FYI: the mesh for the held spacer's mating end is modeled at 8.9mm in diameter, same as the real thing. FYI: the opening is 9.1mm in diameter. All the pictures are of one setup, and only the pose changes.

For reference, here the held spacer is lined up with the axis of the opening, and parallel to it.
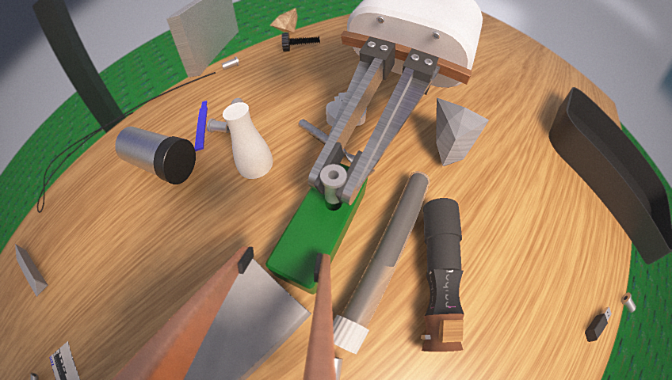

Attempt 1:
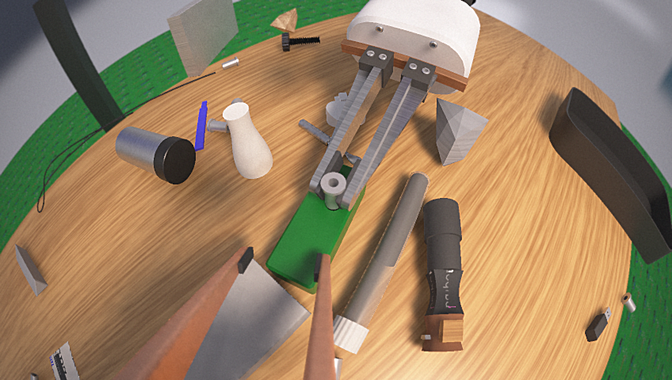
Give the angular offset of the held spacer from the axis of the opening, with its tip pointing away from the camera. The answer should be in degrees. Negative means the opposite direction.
0.3
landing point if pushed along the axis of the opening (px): (333, 203)
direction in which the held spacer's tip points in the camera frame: [-0.01, 0.53, 0.85]
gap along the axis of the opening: 1 mm

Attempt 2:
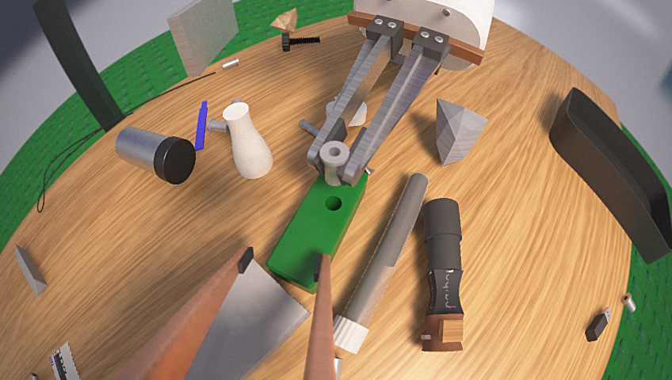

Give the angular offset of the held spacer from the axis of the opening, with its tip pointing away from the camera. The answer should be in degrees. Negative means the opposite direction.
0.3
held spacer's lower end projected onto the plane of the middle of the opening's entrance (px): (334, 201)
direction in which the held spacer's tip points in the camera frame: [0.00, 0.53, 0.85]
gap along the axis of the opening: 22 mm
